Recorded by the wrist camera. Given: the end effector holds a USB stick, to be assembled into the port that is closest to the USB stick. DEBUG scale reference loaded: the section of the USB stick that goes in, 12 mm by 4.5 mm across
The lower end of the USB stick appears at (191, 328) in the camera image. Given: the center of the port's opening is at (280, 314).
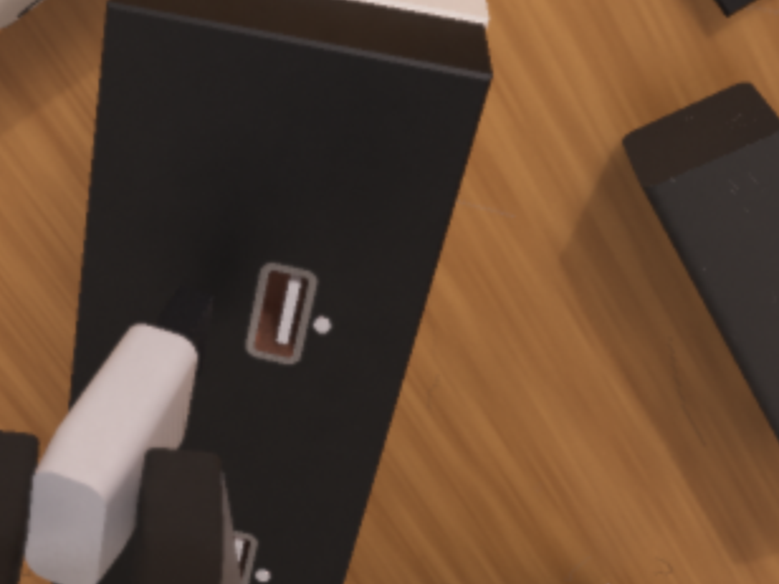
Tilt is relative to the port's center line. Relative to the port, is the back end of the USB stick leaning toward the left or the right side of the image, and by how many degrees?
Toward the left side, 8 degrees
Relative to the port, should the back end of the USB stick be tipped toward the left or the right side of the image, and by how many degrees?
Toward the right side, 8 degrees
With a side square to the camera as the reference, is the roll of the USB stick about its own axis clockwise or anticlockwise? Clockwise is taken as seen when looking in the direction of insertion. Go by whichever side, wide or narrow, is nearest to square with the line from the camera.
anticlockwise
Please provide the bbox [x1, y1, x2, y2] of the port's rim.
[253, 269, 309, 358]
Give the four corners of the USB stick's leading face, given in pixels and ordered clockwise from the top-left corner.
(180, 283), (215, 294), (201, 372), (168, 361)
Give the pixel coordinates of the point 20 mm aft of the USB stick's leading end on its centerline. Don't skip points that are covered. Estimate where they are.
(130, 425)
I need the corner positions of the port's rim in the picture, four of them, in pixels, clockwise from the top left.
(269, 269), (309, 278), (291, 358), (253, 349)
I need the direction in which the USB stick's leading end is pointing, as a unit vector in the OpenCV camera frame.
[0.33, -0.42, 0.84]
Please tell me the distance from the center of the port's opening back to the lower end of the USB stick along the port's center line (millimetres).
7
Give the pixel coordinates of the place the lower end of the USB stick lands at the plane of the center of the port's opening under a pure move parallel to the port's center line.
(201, 300)
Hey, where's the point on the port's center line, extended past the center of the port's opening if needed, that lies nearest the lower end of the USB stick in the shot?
(274, 343)
